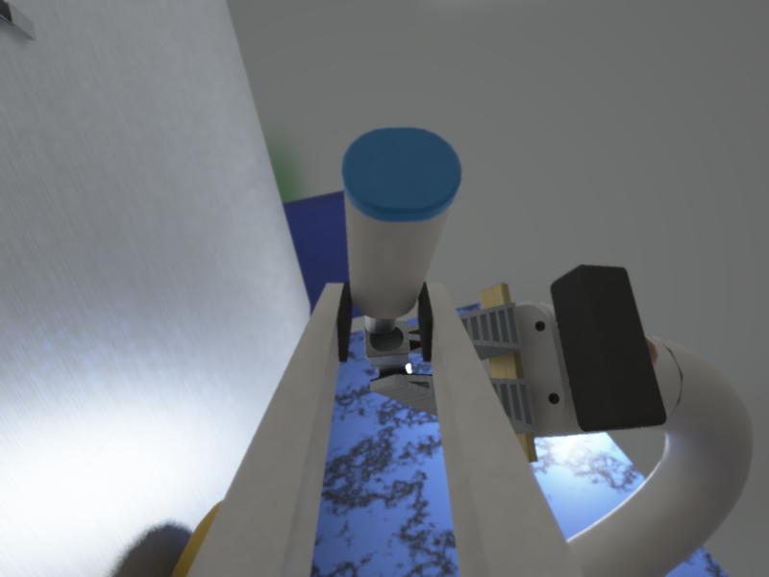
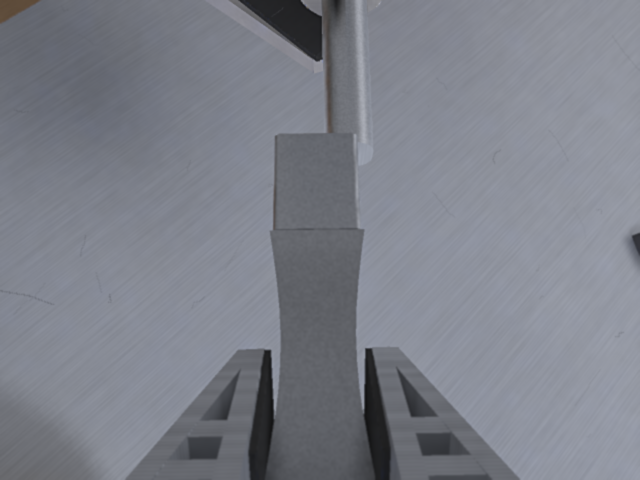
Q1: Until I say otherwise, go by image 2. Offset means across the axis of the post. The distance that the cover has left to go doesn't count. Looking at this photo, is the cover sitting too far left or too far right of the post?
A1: It's sitting too far left.
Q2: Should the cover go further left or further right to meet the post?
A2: right
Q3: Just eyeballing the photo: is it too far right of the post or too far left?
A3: It's too far left.
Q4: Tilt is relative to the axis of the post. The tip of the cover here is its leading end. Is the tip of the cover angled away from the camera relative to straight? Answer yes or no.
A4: yes
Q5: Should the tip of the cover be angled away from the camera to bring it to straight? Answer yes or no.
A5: no
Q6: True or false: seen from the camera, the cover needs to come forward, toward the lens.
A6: False
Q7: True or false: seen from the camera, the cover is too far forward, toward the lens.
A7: True
